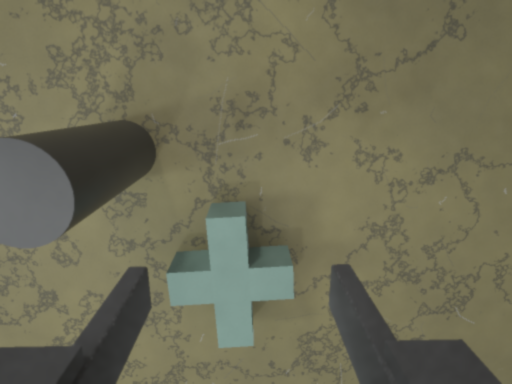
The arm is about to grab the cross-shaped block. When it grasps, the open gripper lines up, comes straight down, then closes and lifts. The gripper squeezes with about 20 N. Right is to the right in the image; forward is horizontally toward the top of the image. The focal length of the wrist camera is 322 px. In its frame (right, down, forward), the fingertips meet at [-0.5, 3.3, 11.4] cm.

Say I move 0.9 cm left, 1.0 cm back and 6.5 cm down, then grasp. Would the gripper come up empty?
Yes
